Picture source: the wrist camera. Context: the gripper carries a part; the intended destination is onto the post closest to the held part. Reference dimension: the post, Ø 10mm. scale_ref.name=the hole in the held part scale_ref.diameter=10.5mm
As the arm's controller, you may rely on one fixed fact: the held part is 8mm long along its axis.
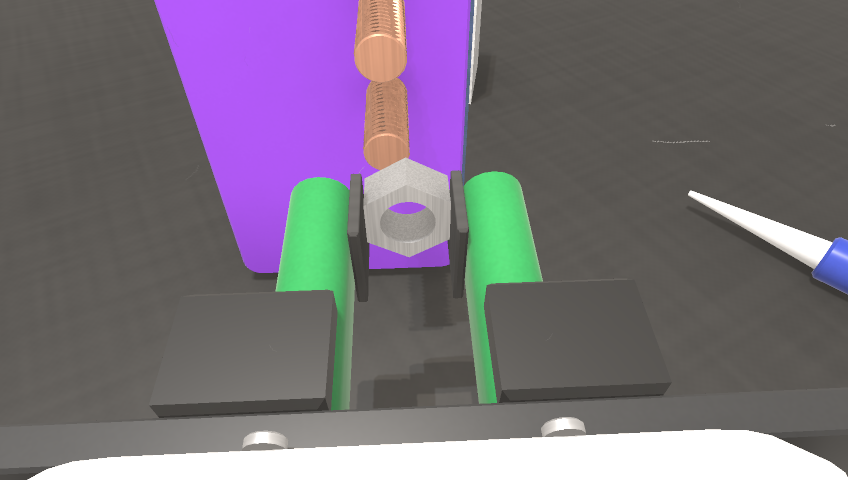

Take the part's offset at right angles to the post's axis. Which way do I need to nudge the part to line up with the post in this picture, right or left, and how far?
Left, 4 mm

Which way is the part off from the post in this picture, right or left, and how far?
Right, 4 mm

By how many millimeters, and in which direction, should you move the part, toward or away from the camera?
2 mm toward the camera

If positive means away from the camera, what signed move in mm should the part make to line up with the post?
-2 mm

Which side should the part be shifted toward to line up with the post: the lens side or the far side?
the lens side
